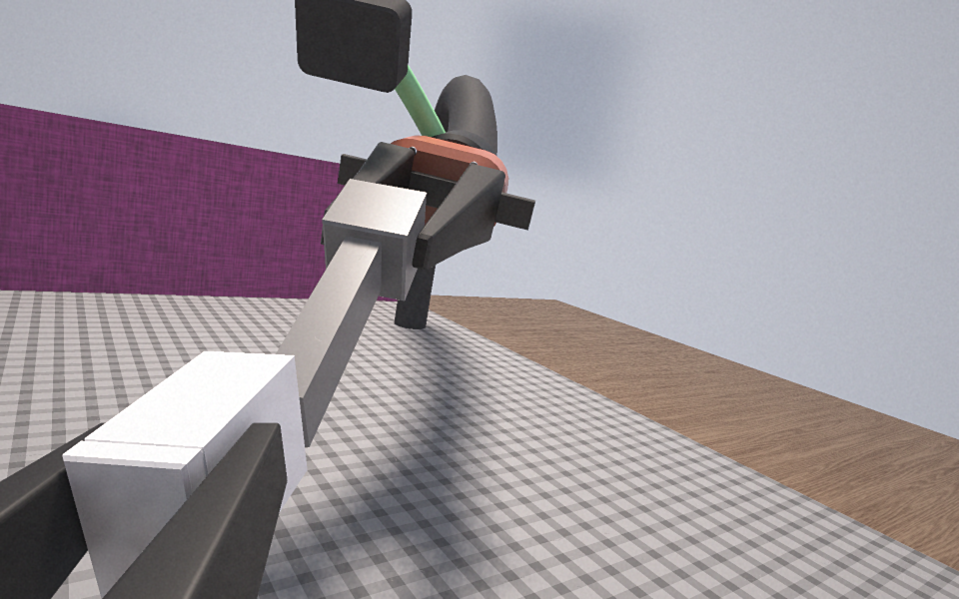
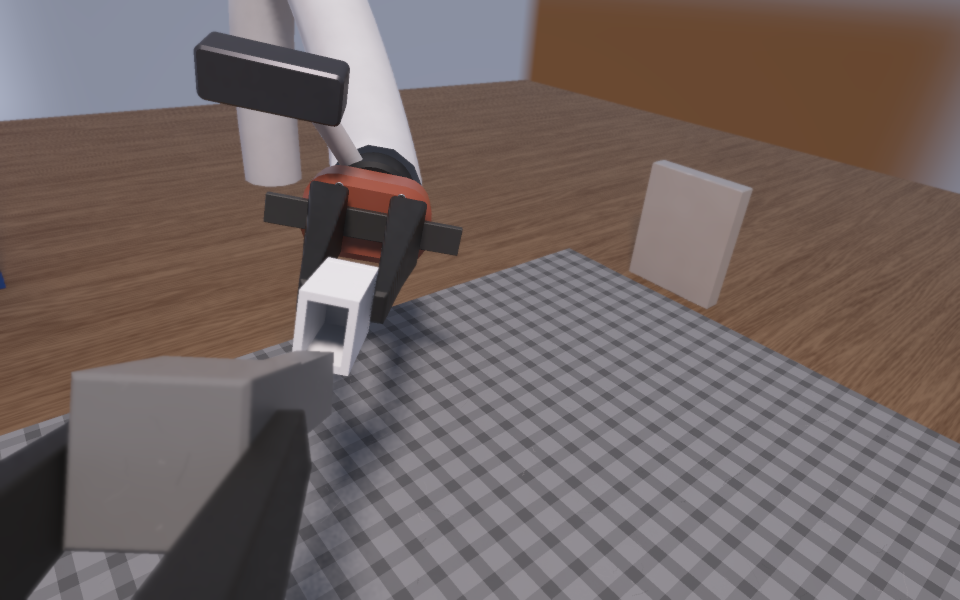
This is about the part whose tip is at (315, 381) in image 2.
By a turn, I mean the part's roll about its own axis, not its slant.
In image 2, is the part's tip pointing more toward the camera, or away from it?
away

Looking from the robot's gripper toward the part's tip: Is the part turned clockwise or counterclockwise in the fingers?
clockwise

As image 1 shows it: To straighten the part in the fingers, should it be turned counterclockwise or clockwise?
clockwise

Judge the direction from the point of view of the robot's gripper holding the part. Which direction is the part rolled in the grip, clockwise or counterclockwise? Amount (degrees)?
3 degrees clockwise
